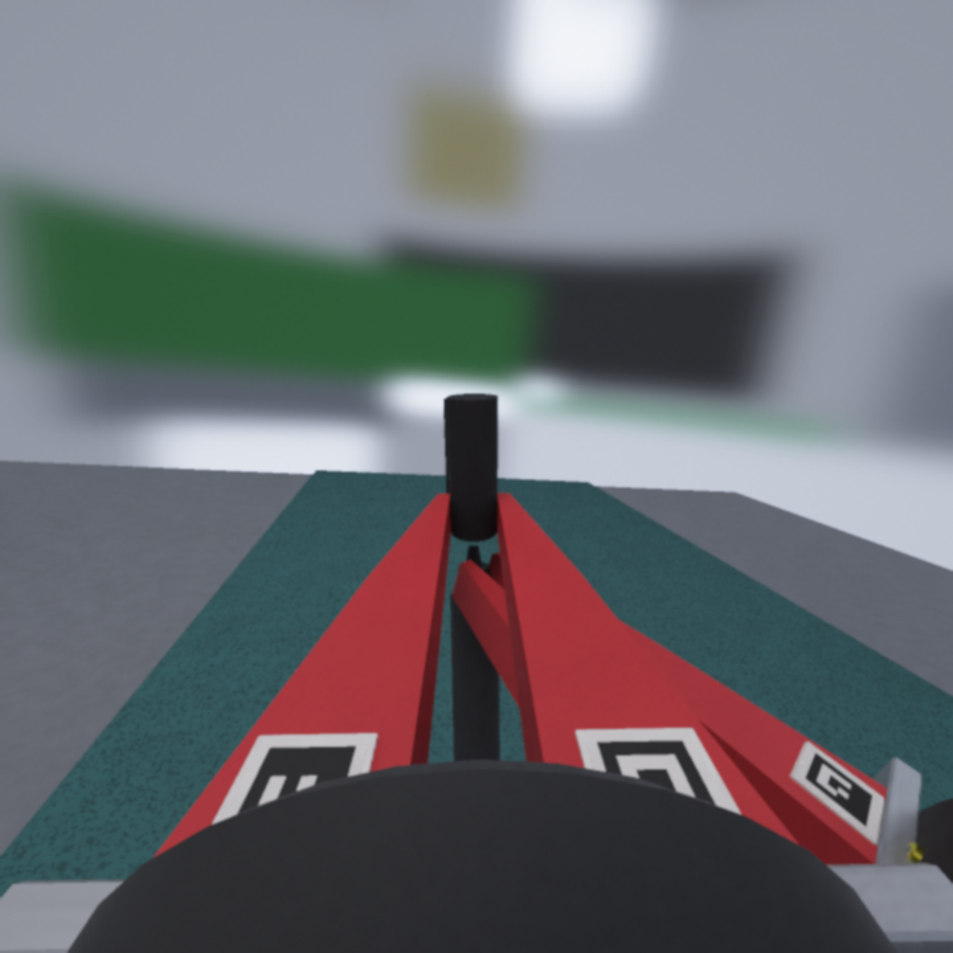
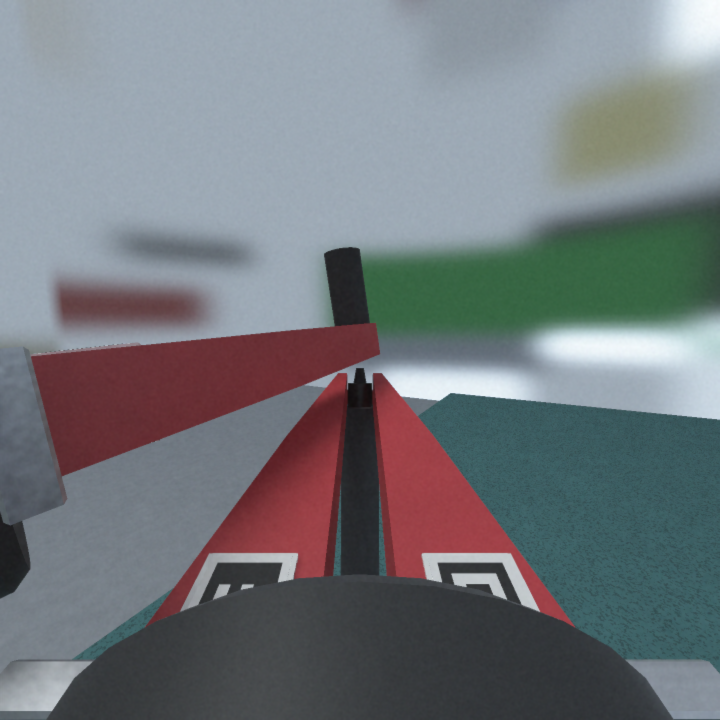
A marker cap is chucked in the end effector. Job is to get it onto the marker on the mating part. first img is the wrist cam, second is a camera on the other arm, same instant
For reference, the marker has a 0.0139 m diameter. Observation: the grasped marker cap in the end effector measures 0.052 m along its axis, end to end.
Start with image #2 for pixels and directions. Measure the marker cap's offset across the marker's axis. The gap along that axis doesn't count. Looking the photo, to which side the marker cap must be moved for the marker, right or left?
Right
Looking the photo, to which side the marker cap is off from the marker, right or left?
Left
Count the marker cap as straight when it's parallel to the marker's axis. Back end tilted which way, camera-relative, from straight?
Toward the camera.
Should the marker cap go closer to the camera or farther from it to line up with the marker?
Farther
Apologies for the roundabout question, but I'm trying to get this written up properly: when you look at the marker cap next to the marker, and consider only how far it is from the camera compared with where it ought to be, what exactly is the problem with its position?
It's too close to the camera
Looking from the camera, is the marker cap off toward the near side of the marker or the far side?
Near side
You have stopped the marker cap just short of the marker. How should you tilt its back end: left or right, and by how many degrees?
Right, 8°
